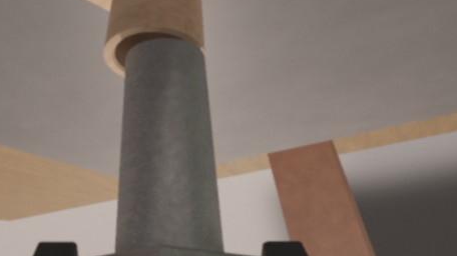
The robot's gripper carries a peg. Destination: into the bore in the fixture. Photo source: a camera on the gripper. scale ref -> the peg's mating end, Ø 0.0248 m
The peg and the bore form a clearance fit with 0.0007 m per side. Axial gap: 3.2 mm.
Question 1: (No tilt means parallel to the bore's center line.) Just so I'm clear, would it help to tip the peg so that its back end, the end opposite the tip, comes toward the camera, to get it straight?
Yes

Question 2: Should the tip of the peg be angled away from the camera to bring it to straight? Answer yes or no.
yes

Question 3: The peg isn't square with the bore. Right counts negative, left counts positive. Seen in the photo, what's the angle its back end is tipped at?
-2°

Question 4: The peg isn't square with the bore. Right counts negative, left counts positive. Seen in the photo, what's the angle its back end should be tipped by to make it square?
2°

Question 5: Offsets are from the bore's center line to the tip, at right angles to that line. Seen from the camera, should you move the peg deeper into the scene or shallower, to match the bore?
Deeper

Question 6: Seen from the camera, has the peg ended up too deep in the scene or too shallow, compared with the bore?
Too shallow

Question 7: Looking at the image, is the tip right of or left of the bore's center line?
Right

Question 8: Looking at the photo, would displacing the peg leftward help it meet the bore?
Yes
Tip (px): (165,60)
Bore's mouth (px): (154,57)
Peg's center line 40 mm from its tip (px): (168,203)
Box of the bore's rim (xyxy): [114, 33, 194, 78]
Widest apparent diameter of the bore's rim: 80 px
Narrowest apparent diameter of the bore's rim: 45 px
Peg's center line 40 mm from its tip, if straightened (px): (161,201)
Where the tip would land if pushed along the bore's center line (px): (165,52)
